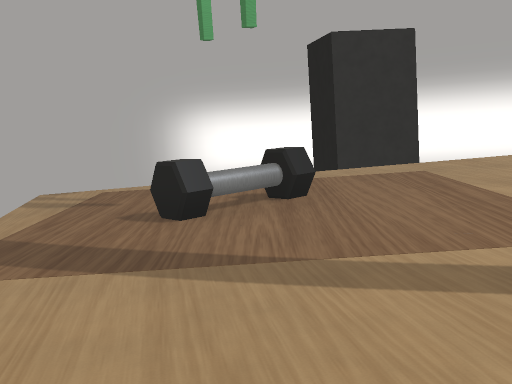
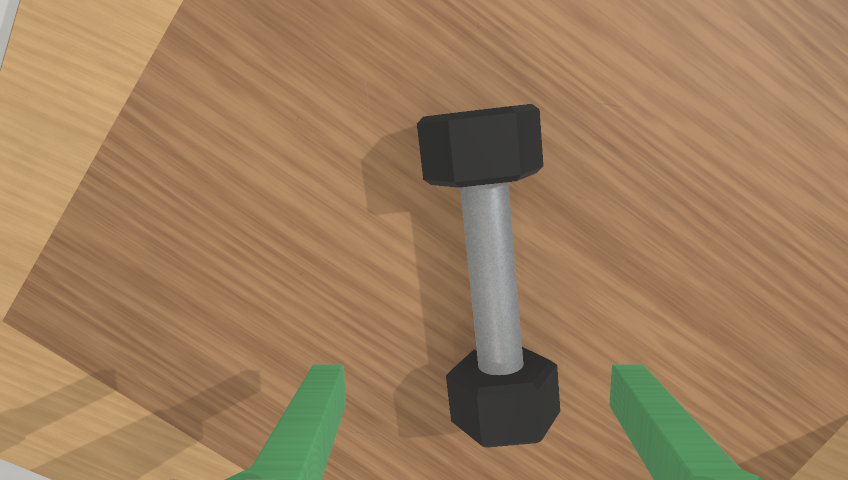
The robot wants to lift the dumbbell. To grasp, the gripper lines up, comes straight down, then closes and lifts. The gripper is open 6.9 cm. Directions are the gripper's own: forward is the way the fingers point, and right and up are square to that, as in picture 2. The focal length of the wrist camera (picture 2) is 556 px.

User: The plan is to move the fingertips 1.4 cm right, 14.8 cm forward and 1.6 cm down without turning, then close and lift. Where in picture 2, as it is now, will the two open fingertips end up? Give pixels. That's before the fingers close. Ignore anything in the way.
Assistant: [418, 281] and [549, 280]

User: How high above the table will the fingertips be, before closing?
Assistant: 2.1 cm

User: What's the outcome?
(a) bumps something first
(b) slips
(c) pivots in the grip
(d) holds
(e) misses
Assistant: d
